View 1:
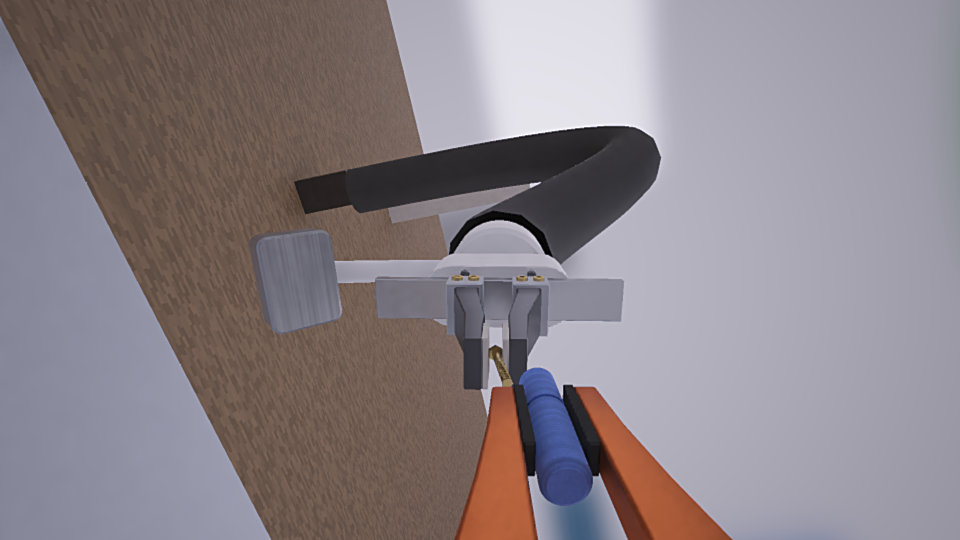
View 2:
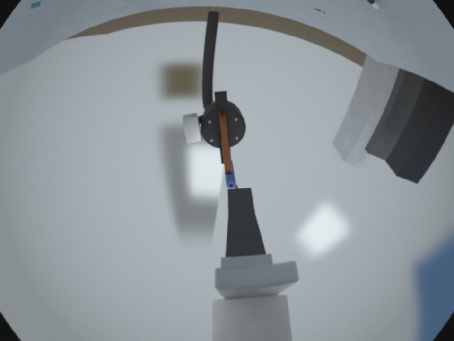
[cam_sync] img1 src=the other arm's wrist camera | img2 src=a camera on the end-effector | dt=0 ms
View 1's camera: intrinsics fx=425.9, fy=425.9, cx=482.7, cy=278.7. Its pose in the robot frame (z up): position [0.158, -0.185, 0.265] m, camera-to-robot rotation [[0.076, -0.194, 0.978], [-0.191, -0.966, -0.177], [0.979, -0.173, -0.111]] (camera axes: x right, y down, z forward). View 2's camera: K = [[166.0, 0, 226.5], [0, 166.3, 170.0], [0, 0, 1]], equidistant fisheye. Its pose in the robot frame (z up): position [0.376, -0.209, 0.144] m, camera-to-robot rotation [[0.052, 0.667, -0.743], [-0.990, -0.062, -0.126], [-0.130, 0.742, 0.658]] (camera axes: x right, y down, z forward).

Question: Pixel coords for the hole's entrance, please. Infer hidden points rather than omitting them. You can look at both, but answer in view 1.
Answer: (536, 383)
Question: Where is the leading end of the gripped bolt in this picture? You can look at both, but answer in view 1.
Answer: (507, 383)
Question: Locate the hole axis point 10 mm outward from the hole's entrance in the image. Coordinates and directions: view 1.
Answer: (532, 369)
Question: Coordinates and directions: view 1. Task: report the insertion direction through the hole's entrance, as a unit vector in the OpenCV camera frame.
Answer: [0.00, 0.18, -0.98]
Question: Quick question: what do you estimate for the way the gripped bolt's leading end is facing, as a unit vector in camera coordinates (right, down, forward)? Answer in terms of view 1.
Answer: [0.13, 0.22, -0.97]
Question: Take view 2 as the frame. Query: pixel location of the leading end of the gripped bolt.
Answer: (236, 185)
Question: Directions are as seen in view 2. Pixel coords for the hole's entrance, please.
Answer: (231, 185)
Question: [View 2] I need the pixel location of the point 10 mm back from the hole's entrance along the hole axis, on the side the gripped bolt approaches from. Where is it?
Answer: (232, 192)
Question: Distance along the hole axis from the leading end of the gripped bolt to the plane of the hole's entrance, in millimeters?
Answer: 9 mm
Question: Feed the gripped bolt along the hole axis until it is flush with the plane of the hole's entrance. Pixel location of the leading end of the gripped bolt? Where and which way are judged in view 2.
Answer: (235, 179)
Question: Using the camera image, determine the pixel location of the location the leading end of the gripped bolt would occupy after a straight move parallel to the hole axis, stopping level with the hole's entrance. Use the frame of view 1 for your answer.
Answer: (509, 398)
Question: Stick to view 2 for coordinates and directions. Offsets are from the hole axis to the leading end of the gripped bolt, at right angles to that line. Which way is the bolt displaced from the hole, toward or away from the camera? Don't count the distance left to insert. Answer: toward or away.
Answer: toward
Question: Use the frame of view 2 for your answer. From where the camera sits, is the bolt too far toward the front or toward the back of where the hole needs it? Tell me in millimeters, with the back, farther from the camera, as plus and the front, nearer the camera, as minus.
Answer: -7 mm
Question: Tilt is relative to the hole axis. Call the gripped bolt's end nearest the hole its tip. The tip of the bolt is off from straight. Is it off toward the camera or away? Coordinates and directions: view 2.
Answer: away
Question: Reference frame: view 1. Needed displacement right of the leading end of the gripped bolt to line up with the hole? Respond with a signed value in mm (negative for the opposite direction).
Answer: 8
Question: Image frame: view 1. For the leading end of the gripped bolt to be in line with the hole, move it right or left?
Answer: Right
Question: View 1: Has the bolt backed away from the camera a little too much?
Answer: Yes
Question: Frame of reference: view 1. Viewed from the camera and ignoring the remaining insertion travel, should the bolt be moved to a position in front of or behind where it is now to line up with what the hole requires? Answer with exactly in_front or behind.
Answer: in_front
